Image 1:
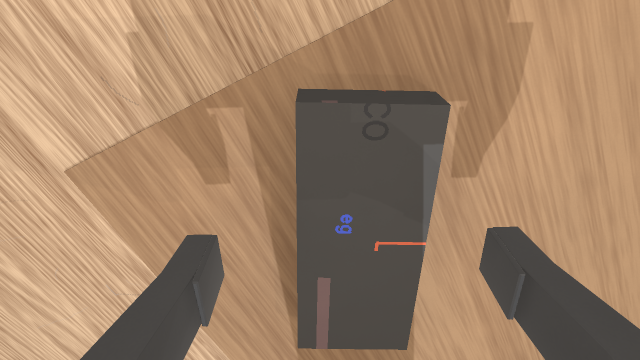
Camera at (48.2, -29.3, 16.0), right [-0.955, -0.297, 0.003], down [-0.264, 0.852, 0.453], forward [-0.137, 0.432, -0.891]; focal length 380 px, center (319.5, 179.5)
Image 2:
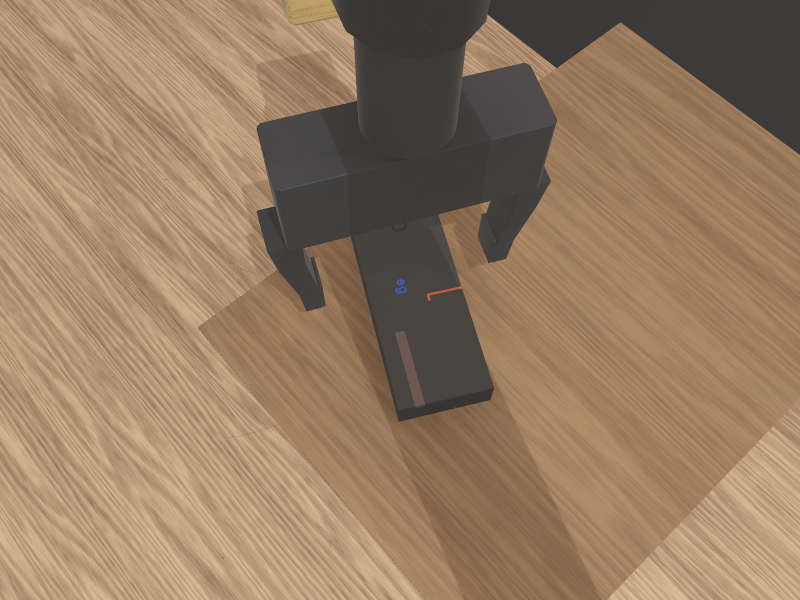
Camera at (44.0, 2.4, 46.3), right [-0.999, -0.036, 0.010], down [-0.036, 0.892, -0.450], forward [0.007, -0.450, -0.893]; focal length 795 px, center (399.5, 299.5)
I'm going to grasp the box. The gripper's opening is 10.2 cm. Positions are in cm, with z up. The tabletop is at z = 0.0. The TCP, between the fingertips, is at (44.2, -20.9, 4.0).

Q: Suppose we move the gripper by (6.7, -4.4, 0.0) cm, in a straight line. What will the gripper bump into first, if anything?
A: Nothing

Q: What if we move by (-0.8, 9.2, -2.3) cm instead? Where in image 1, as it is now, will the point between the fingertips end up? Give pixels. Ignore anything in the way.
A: (306, 357)

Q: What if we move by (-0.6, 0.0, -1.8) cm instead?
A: (361, 229)

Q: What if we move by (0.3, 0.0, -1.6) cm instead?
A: (341, 226)

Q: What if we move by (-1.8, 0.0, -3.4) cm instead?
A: (382, 217)

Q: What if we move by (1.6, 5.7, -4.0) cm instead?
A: (283, 280)
